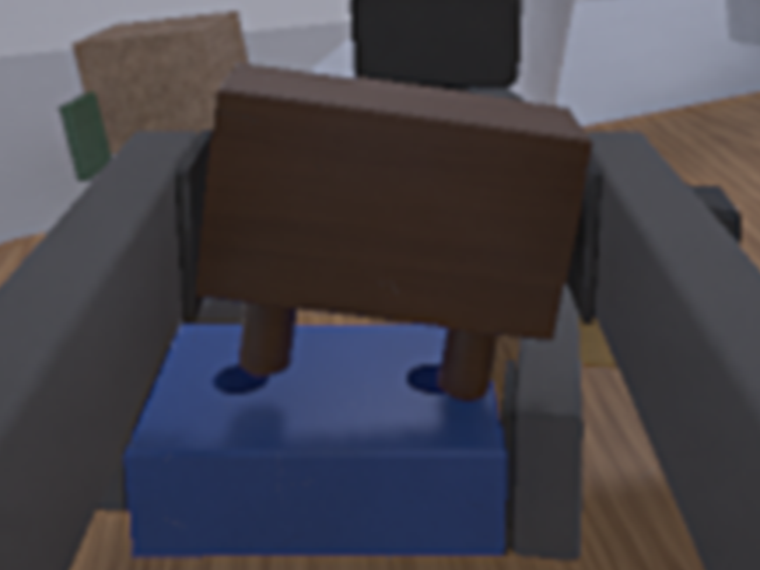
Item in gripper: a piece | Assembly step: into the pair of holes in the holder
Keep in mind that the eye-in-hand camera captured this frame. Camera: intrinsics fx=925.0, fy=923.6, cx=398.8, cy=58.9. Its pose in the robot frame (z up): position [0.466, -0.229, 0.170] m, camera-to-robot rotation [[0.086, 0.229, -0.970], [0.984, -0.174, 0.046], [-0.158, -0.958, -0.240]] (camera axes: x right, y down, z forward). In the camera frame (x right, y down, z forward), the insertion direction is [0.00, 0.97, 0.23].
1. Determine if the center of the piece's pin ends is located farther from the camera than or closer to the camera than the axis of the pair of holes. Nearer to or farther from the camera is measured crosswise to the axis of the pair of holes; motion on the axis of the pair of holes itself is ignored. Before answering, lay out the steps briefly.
Leading end at [363, 376], pair of holes at [337, 378]
Gap along the axis ≈ 3.3 mm
Pushed straight in, it lands at [363, 397]
Its miss has a component of 19.3 px closer to the camera
Scale that way ≈ 3.94 px/mm
Offset = 19.3 / 3.94 = 4.9 mm
=> closer
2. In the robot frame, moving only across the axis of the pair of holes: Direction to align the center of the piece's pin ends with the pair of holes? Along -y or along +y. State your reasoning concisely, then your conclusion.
Move right ≈ -3.8 mm, along [0.03, 0.99, -0.16]
Move farther from the camera ≈ 4.9 mm, along [-1.00, 0.03, 0.00]
y: -3.8 × 0.99 + 4.9 × 0.03 = -3.6 mm
=> -y
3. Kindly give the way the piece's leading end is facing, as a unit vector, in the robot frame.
[-0.01, -0.30, -0.95]
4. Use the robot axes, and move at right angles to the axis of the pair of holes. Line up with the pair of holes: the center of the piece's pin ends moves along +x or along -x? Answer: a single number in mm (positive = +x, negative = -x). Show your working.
Move right ≈ -3.8 mm, along [0.03, 0.99, -0.16]
Move farther from the camera ≈ 4.9 mm, along [-1.00, 0.03, 0.00]
x: -3.8 × 0.03 + 4.9 × -1.0 = -5.0 mm
=> -5.0
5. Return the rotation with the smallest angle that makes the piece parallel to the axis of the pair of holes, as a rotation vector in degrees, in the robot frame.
[8, 0, 0]
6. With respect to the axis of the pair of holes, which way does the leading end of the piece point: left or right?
left
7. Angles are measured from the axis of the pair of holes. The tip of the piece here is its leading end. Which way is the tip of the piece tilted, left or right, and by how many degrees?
Left, 8 degrees
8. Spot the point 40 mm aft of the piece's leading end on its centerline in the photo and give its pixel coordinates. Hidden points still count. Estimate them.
[404, 108]
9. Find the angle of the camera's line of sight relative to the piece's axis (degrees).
58°
